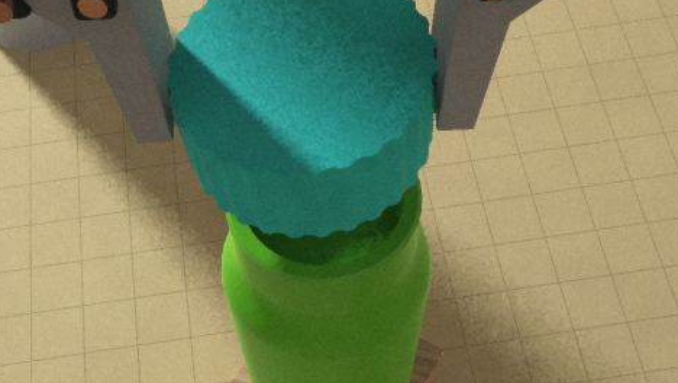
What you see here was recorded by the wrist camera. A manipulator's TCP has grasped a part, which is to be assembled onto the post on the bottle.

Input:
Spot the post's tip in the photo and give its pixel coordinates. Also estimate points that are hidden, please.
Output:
(322, 194)
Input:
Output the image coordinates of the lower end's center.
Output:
(309, 132)
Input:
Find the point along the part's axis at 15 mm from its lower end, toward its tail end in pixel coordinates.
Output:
(303, 85)
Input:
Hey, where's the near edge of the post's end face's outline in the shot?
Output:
(327, 278)
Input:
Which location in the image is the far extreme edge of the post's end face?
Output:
(318, 118)
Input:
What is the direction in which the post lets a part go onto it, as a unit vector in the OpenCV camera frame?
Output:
[0.04, 0.40, 0.91]
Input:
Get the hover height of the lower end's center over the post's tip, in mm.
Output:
17.4
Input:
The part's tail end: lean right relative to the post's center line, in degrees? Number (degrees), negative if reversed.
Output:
-3
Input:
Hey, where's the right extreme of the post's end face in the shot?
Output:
(418, 189)
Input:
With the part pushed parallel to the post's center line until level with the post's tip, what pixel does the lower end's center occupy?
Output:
(312, 179)
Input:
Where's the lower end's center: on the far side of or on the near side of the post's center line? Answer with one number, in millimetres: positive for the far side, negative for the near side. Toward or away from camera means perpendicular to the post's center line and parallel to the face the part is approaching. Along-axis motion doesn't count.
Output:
4.3
